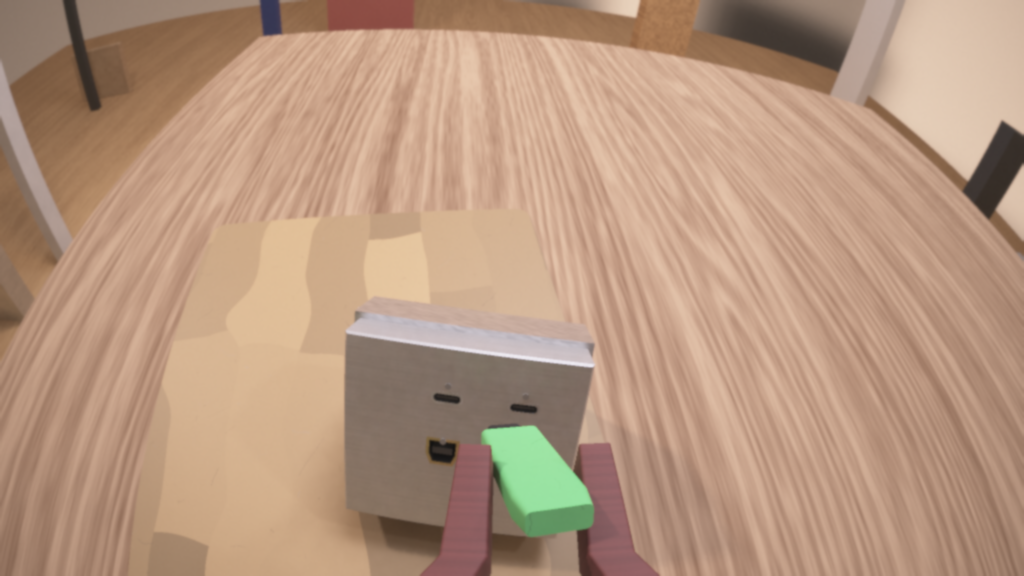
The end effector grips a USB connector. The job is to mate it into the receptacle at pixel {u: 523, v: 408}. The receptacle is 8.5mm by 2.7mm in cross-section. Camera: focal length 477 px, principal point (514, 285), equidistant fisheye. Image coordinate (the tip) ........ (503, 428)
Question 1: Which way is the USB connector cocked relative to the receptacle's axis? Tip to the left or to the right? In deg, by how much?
Left, 12 degrees

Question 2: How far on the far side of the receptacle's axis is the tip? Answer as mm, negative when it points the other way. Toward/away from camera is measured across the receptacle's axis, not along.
-7

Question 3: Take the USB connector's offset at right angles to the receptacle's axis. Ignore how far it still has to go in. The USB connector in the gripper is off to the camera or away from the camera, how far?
To the camera, 7 mm.

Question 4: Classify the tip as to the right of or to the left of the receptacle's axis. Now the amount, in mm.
Left, 5 mm

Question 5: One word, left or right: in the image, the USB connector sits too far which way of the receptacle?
left

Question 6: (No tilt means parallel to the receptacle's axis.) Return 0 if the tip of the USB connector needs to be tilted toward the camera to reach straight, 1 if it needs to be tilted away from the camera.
0

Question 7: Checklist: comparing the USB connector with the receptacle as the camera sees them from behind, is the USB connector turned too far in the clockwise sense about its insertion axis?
No
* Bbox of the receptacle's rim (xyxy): [510, 403, 537, 413]
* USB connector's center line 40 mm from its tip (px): (548, 501)
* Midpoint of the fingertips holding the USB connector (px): (534, 460)
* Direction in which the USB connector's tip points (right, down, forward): [-0.21, -0.03, 0.98]
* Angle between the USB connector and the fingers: 41 degrees
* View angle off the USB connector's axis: 22 degrees
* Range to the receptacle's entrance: 14.7 cm
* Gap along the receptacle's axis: 27 mm
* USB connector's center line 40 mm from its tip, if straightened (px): (499, 534)
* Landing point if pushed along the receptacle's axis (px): (505, 386)
